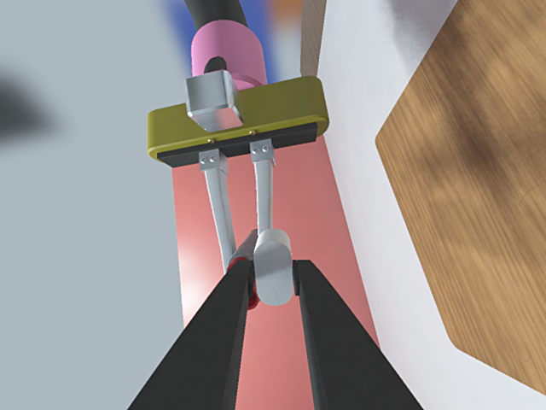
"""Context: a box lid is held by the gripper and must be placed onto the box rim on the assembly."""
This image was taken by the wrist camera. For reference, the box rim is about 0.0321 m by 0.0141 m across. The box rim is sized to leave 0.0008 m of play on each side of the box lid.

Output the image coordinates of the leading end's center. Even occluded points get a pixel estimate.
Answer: x=274, y=257
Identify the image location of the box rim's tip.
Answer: x=242, y=286
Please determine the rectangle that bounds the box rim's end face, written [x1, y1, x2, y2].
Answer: [226, 261, 258, 310]
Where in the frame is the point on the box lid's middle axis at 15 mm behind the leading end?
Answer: x=273, y=271
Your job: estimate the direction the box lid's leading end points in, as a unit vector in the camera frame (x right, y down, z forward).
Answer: [0.04, -0.25, 0.97]
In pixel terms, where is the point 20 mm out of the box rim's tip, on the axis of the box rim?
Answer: x=234, y=304
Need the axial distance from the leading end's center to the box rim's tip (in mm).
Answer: 3 mm
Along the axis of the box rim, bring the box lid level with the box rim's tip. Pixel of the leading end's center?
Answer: x=275, y=255
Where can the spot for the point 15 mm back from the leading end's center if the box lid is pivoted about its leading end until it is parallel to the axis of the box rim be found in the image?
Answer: x=273, y=267
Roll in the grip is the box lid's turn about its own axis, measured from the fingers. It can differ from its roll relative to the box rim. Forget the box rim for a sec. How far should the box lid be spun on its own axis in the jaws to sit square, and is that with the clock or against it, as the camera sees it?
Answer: 3 degrees with the clock
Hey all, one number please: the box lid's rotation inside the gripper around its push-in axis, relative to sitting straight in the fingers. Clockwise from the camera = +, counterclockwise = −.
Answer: -3°
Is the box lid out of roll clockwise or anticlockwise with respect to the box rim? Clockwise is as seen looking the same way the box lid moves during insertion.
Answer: clockwise
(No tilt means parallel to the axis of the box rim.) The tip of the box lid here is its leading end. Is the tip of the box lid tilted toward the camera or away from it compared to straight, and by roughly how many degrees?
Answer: Toward the camera, 9°
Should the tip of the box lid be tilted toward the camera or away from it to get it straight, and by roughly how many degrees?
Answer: Away from the camera, 9°
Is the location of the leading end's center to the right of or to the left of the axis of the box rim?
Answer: right
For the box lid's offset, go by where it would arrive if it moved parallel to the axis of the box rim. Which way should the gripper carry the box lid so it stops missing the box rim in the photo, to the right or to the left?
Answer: It should carry it to the left.
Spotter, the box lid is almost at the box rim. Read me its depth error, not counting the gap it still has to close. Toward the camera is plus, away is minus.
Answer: +25 mm
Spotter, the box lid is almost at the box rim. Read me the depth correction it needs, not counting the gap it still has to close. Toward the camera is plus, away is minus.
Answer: -25 mm
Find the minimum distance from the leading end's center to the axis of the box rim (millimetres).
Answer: 29 mm
